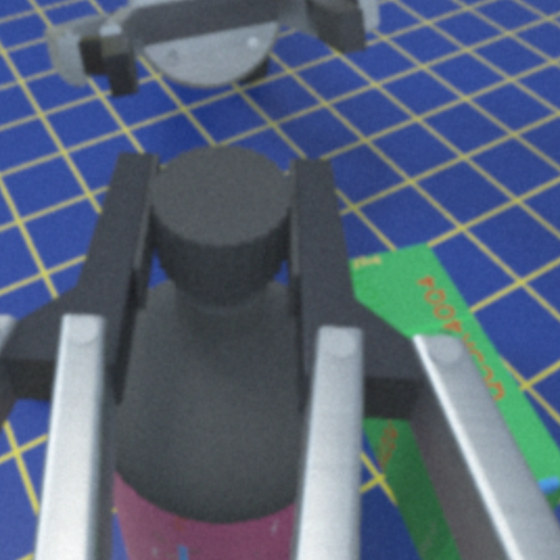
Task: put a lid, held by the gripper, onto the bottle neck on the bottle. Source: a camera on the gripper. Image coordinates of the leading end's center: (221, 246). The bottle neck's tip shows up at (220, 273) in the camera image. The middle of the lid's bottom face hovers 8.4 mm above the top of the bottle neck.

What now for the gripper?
It's lined up and straight, so guide it straight on.
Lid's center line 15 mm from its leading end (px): (221, 193)
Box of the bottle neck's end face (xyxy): [174, 237, 267, 312]
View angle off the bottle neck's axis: 38 deg
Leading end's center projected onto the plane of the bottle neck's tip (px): (221, 272)
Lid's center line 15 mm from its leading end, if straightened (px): (221, 193)
